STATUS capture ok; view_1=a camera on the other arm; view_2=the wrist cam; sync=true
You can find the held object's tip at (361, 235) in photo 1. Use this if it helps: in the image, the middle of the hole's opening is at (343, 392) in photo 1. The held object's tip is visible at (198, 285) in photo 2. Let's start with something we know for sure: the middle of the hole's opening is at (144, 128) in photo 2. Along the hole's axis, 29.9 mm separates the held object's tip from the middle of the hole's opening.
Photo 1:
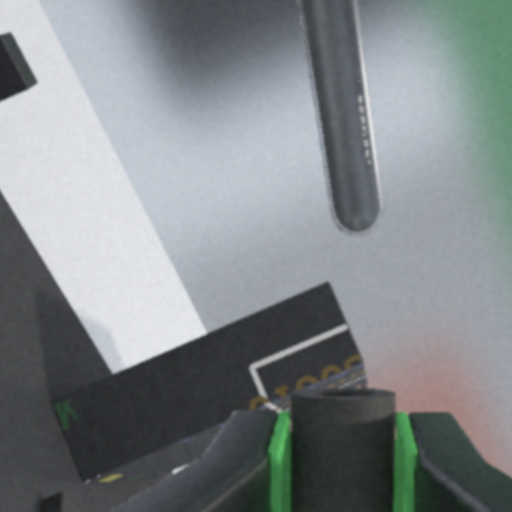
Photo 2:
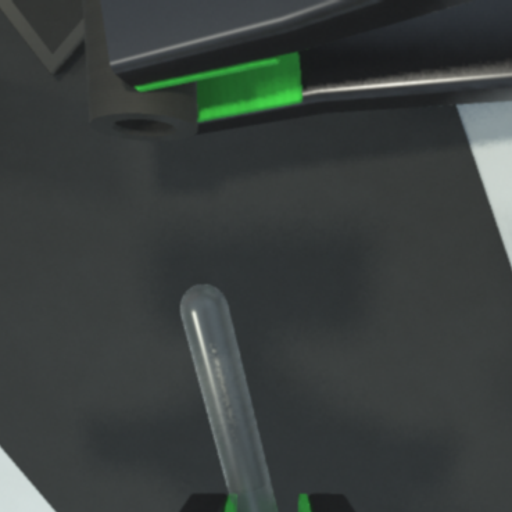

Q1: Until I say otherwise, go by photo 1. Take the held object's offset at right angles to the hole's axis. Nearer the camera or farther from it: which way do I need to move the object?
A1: Farther from it.

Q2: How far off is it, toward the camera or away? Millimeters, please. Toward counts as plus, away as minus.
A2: +11.4 mm

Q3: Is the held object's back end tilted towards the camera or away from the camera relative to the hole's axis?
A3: Towards

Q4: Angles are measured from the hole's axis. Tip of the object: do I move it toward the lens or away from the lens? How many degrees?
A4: Toward the lens, 12°

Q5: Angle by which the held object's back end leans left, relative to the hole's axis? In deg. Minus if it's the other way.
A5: +9
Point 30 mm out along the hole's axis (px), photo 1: (345, 239)
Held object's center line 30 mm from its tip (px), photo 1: (335, 56)
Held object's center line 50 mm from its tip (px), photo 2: (254, 506)
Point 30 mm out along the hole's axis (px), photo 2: (150, 286)
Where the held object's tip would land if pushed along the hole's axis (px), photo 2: (194, 121)
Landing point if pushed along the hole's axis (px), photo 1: (358, 399)
